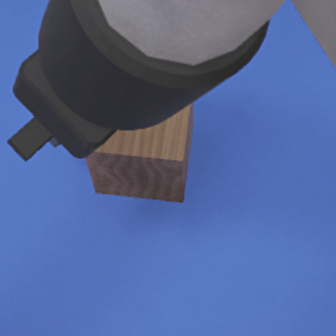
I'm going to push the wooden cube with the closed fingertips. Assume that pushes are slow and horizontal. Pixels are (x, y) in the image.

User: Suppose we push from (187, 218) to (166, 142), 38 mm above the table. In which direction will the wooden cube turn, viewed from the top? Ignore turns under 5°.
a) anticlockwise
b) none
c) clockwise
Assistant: a
